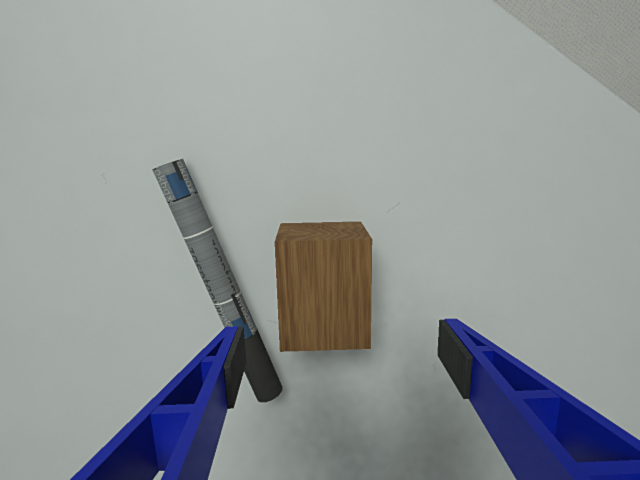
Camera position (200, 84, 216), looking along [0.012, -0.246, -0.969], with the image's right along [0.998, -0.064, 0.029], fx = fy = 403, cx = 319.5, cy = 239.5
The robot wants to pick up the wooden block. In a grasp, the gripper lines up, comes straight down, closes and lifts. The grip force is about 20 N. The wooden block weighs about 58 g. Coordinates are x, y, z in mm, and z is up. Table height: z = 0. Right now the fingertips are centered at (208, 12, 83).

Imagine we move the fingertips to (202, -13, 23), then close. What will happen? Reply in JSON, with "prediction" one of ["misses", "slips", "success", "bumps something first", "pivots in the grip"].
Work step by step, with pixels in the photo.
Open fingertips: (256, 331) and (390, 326)
Their height above the table: 23 mm
Way in: clear.
The fingers overlap it by 18 mm from their tips.
Width at the pads: 43 mm
Once gripped, the pads press on it head-on.
Weight: about 58 g
Center of mass: (322, 282), 25 mm horizontally from the middle of where it's gripped
The pads can hold that.
Answer: {"prediction": "success"}

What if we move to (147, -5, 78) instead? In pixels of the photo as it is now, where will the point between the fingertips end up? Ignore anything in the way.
(186, 386)

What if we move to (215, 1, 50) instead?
(354, 326)

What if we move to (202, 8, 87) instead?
(328, 358)

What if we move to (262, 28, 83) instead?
(492, 291)

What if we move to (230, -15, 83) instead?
(403, 400)

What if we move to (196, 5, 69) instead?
(311, 342)

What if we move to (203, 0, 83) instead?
(330, 371)

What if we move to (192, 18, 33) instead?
(299, 282)
